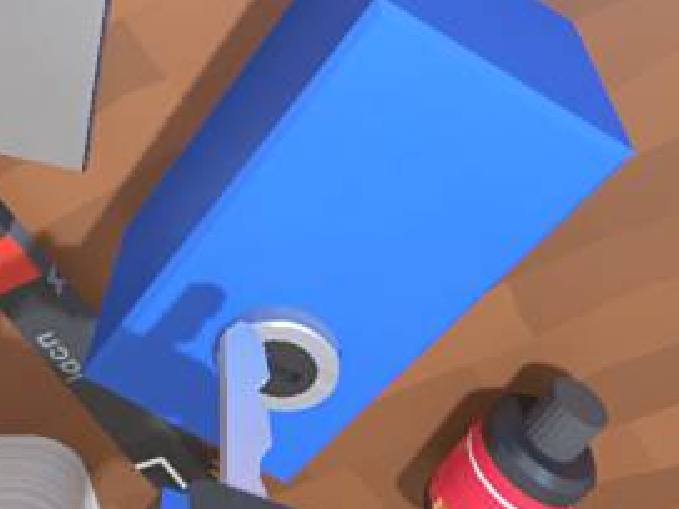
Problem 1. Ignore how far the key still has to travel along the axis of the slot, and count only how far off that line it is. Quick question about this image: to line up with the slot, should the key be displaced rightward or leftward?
It should be displaced rightward.

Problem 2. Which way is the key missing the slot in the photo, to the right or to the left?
It's missing it to the left.

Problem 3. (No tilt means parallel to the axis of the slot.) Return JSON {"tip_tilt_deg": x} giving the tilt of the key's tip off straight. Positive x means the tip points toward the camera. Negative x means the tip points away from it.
{"tip_tilt_deg": 3}

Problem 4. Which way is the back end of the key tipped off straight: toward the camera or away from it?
The back end is tipped away from the camera.

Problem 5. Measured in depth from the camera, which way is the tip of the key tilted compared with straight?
Toward the camera

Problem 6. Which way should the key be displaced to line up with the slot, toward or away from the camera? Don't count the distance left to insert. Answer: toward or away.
away

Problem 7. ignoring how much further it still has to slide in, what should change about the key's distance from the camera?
make it farther

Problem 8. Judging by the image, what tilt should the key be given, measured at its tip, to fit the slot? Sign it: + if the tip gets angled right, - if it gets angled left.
6°

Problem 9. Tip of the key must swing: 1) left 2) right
2
